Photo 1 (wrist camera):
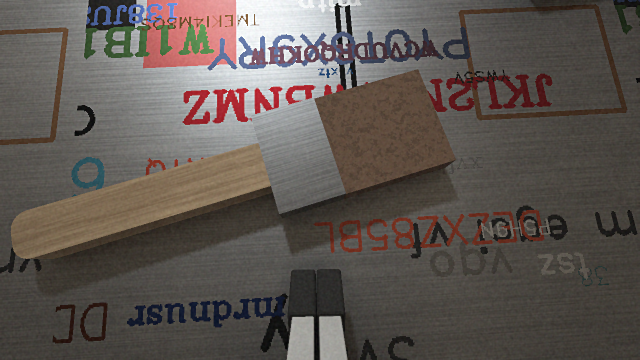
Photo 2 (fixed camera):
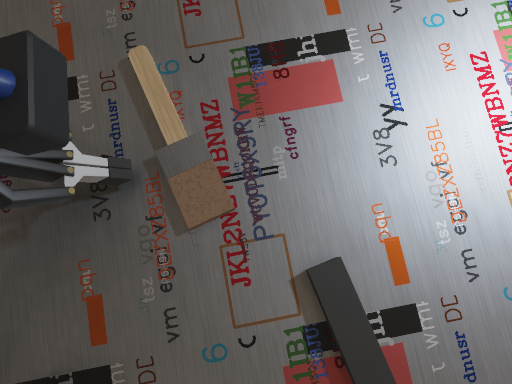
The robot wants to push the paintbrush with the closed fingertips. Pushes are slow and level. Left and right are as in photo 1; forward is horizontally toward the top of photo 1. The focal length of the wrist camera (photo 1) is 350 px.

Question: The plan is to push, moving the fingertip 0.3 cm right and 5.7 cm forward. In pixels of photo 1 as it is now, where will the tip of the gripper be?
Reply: (324, 143)

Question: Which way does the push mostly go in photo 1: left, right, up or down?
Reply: up

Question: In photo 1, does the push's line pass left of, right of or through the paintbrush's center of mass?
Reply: Right of it

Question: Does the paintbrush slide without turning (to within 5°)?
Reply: No.

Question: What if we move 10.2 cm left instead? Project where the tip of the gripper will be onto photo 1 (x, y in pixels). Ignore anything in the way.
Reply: (33, 292)

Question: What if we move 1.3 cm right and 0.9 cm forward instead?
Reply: (351, 266)

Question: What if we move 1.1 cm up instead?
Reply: (316, 295)

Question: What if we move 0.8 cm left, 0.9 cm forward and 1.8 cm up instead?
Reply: (289, 268)
